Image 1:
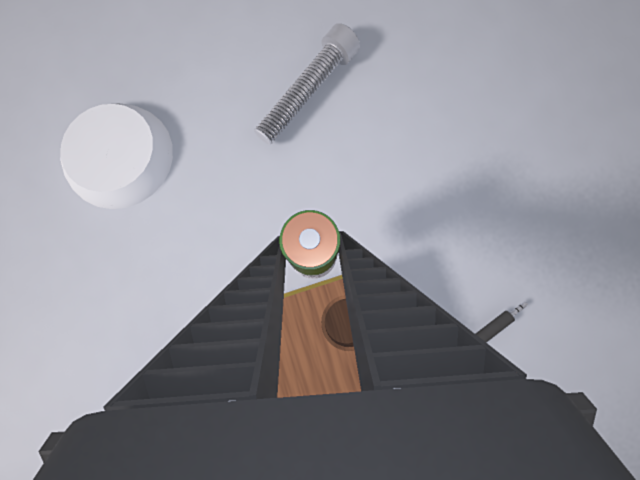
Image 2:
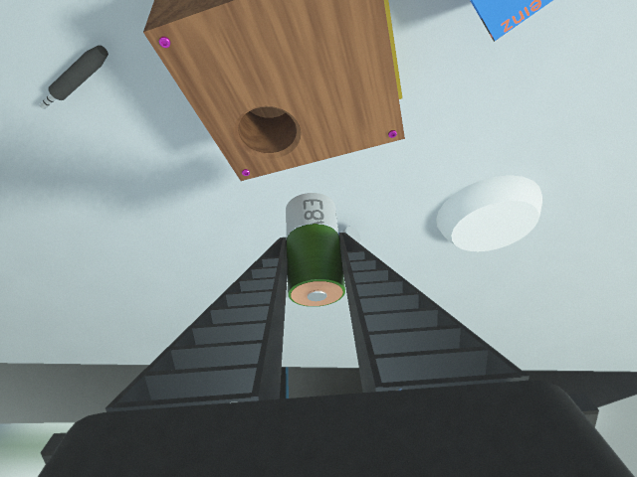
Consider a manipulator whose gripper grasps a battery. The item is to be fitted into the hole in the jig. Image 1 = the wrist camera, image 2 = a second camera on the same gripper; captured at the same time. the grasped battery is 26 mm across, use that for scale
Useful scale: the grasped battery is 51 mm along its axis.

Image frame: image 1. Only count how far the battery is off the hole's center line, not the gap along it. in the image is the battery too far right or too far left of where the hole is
too far left
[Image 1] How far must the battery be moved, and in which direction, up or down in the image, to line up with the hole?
36.6 mm down
